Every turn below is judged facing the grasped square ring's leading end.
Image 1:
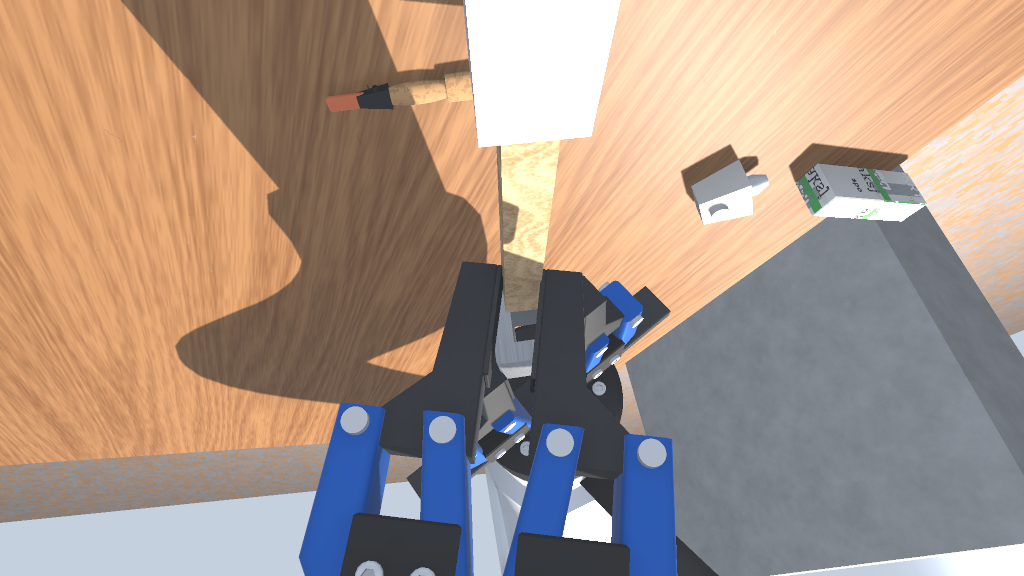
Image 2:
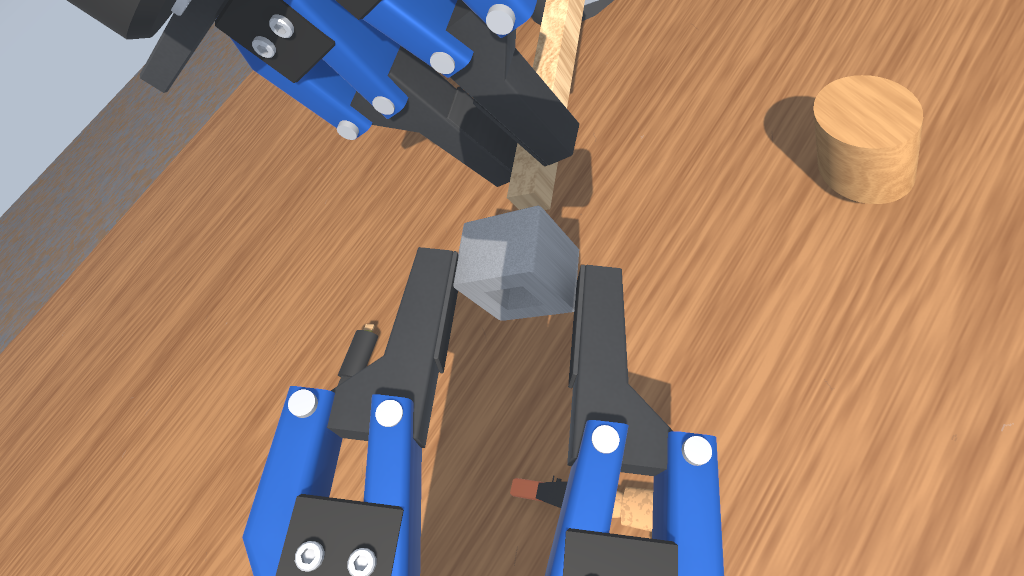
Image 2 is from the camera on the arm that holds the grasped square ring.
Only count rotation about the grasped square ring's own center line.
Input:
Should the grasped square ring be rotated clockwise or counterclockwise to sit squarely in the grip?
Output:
counterclockwise

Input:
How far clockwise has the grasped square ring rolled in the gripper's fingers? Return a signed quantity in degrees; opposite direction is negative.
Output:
31.1

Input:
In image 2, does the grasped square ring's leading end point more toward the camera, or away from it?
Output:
away
